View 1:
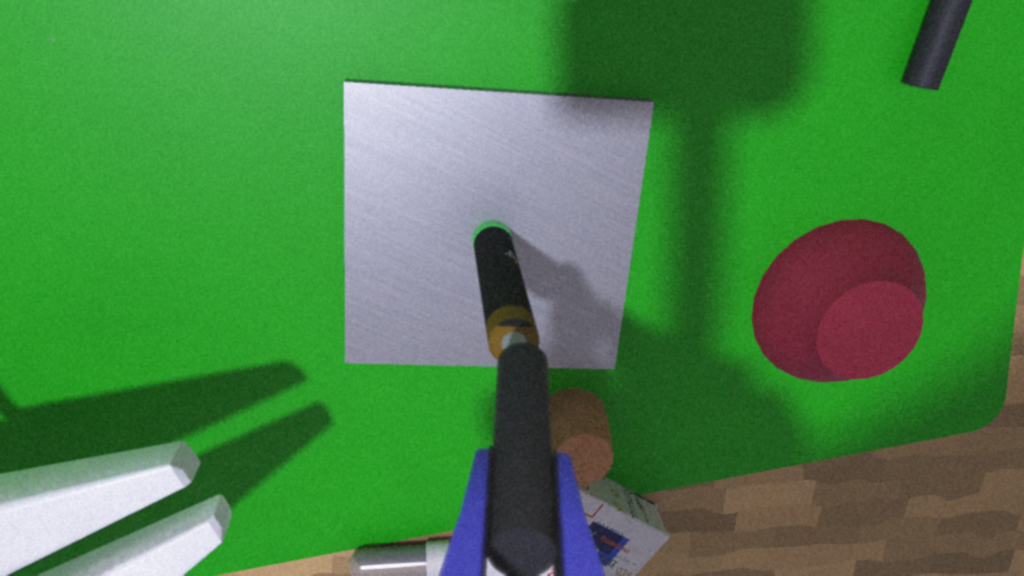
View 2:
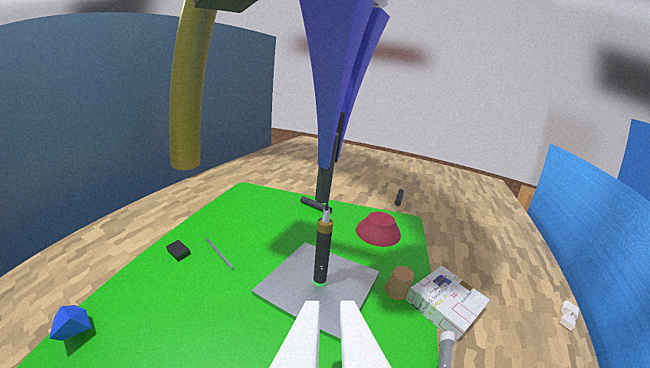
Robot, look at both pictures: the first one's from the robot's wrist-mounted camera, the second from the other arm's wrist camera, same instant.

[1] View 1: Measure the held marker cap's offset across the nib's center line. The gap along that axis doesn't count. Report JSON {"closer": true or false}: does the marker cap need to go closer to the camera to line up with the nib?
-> {"closer": false}
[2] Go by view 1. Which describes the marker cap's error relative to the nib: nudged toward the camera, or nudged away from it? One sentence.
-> It's nudged toward the camera.
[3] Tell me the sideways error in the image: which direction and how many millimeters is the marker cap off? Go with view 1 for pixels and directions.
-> Right, 1.0 mm
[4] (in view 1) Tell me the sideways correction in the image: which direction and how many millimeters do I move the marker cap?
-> Left, 1.0 mm
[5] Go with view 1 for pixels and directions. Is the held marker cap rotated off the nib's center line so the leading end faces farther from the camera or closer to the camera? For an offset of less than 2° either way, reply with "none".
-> closer
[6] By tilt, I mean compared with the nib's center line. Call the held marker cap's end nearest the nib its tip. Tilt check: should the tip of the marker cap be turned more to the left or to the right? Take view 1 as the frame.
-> left
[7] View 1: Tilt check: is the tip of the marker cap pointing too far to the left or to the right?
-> right
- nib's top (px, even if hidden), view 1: [522, 379]
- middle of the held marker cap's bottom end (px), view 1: [522, 362]
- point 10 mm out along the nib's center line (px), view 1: [526, 402]
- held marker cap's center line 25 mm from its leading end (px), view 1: [522, 433]
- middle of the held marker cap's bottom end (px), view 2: [321, 199]
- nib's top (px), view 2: [327, 201]
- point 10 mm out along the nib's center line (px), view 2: [328, 190]
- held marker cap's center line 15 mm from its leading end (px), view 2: [324, 183]
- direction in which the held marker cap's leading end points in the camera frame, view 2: [-0.12, 0.85, 0.51]
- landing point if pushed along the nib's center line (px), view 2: [321, 200]
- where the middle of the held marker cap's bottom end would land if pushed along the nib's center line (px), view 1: [522, 360]
